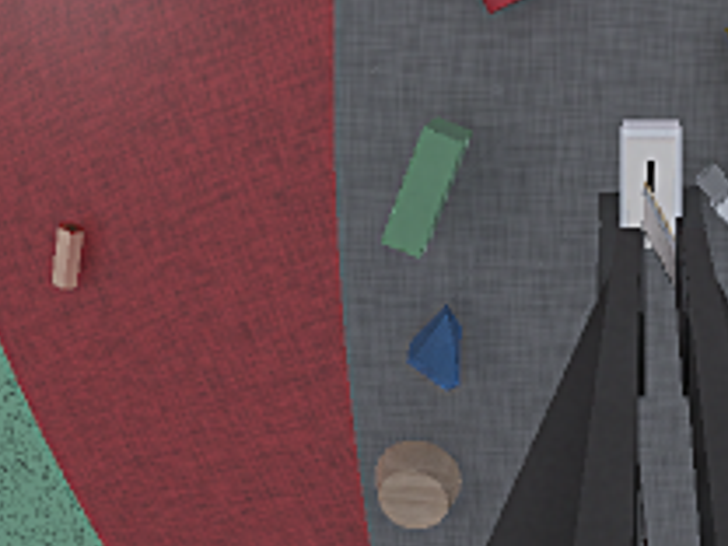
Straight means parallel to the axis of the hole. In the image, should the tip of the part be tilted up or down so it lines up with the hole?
down
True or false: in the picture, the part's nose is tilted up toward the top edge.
True
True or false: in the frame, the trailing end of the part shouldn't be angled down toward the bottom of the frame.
True
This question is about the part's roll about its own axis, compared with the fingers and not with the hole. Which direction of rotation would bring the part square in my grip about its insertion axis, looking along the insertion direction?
Clockwise
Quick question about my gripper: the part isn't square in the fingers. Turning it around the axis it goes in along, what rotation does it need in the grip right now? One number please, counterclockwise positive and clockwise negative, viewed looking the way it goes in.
-26.6°
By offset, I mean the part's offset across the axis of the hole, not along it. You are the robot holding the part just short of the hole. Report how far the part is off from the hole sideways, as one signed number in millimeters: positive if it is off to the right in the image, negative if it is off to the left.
+2 mm
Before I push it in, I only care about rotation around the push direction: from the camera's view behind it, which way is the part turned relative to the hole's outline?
Counterclockwise
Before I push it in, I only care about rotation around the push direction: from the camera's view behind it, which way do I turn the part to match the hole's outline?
Clockwise
